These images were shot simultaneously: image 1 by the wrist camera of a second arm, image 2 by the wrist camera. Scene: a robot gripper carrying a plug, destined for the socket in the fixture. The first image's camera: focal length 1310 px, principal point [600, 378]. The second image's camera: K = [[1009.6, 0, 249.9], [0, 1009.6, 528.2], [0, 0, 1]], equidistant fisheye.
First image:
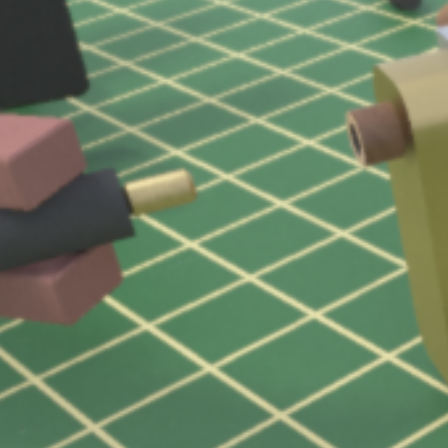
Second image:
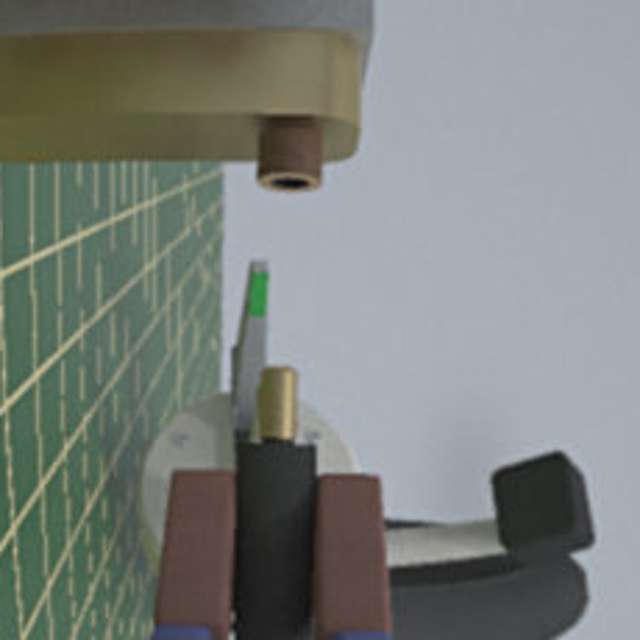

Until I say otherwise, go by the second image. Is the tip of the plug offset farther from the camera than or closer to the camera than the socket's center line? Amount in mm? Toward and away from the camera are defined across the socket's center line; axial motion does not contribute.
1 mm closer
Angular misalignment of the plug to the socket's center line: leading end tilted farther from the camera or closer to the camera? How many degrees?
0°
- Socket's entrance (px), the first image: [355, 139]
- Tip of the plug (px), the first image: [193, 184]
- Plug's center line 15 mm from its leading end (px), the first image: [99, 208]
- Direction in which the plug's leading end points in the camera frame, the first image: [0.90, -0.30, 0.31]
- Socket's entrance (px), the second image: [289, 183]
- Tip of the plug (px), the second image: [279, 367]
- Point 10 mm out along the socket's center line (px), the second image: [288, 248]
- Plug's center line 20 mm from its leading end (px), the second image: [275, 508]
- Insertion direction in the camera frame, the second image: [0.03, -1.00, -0.04]
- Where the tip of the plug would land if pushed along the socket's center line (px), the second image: [284, 181]
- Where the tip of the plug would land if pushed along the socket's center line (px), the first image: [355, 143]
